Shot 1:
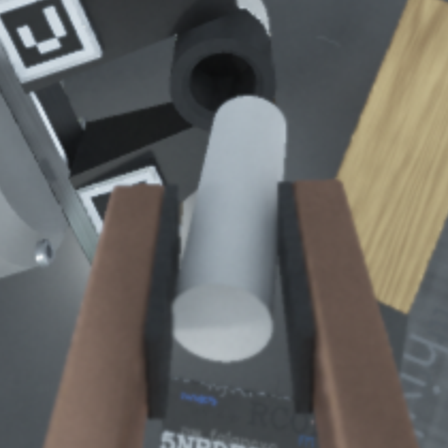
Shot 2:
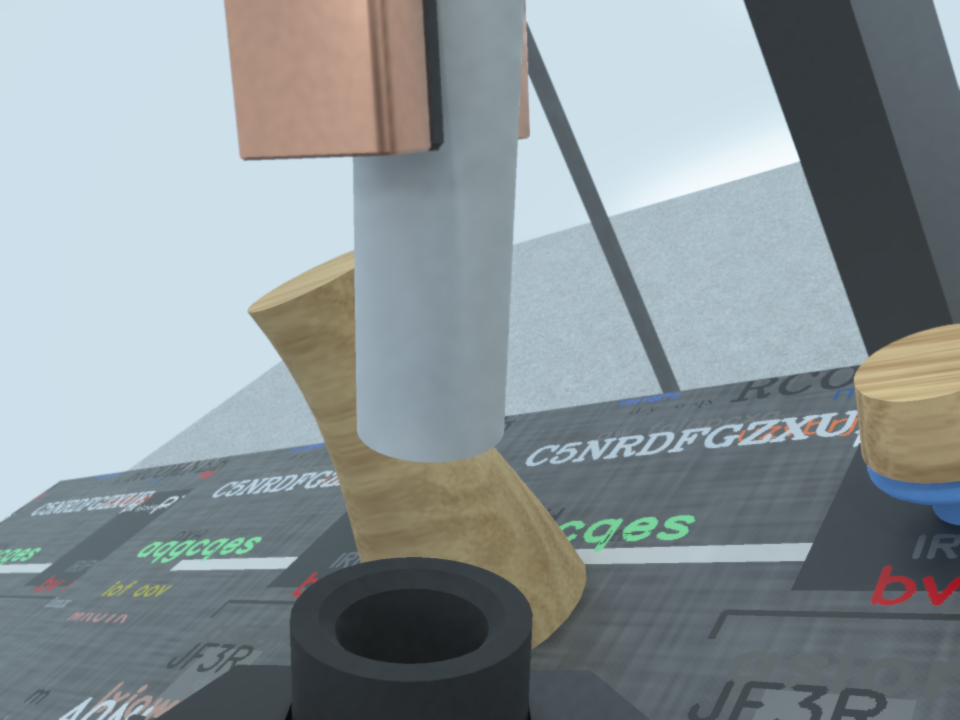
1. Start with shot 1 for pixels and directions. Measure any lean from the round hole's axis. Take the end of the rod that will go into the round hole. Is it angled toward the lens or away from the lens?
Toward the lens
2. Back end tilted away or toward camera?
away
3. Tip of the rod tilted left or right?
Right
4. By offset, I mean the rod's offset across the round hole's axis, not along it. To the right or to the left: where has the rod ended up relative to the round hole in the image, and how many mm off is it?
To the right, 4.6 mm
